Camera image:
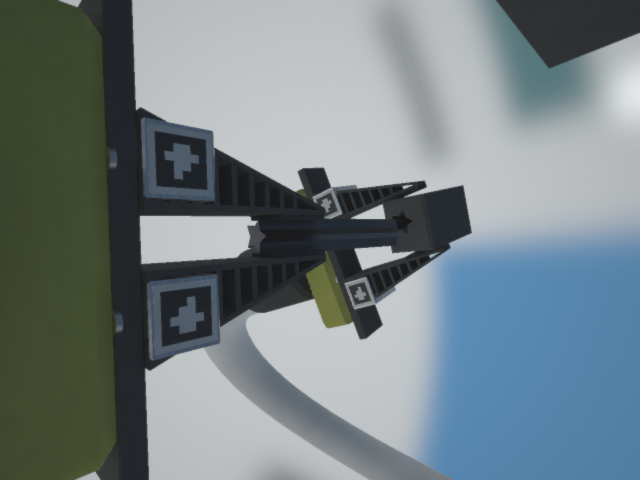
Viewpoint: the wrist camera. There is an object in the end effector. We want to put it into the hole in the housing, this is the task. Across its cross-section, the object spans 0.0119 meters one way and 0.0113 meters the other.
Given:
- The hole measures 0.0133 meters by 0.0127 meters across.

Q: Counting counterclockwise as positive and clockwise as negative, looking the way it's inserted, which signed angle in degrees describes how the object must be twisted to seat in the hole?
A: 5°
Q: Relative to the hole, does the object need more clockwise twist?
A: No.
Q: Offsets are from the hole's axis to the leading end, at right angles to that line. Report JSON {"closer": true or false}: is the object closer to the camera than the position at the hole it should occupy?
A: {"closer": true}
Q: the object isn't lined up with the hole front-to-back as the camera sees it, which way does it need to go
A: back, away from the camera
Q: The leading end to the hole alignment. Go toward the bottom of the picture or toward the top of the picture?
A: up
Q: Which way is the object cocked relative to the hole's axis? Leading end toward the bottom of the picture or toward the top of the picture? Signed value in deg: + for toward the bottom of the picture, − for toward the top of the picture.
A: 9
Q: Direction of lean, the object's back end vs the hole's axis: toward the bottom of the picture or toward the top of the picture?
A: up
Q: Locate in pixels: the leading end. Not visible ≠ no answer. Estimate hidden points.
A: (392, 232)
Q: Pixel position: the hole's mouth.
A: (401, 222)
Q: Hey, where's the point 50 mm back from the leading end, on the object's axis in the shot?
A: (313, 234)
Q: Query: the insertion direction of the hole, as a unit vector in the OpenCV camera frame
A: [0.68, -0.19, 0.70]
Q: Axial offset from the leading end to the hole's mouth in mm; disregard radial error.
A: 29.0 mm
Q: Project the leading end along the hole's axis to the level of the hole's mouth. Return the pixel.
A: (423, 222)
